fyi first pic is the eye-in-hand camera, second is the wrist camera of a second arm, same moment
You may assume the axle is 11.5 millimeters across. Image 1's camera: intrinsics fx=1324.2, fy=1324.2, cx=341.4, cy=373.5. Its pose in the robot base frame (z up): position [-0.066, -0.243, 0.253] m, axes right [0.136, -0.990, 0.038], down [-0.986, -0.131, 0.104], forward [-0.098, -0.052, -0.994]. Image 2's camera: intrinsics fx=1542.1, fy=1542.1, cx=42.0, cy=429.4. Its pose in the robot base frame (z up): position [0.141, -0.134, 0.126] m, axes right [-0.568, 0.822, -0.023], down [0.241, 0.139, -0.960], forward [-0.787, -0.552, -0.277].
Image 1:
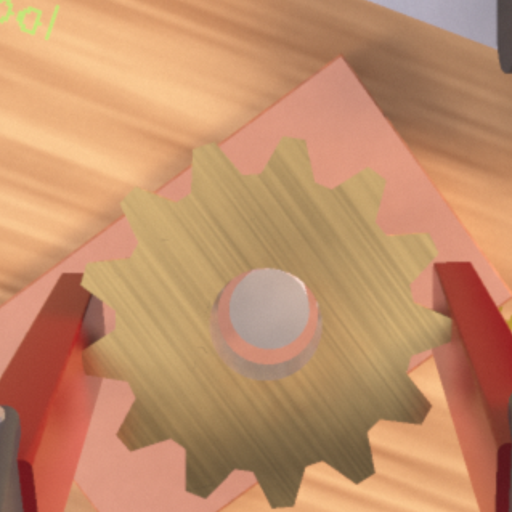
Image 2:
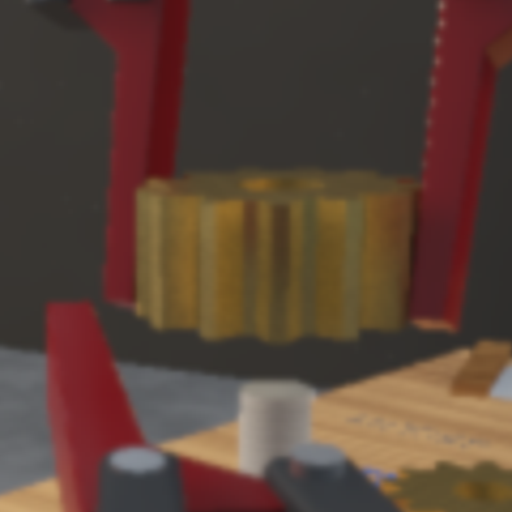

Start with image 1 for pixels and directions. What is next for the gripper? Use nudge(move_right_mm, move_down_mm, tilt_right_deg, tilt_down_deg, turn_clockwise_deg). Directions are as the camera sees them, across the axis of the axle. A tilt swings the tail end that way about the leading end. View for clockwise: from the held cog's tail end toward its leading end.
nudge(0.0, 0.0, 0, 0, 0)
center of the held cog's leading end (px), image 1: (267, 314)
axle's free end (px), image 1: (269, 309)
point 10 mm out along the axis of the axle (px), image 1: (268, 313)
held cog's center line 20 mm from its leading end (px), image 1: (265, 324)
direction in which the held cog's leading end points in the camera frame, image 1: [-0.04, -0.11, 0.99]
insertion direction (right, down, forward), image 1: [-0.04, -0.10, 0.99]
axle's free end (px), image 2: (276, 389)
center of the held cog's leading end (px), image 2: (277, 311)
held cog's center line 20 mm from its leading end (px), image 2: (279, 184)
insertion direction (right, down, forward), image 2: [0.02, 0.96, 0.28]
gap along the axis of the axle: 12.8 mm
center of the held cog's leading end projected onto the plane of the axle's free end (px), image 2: (276, 389)
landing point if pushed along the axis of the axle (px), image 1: (269, 309)
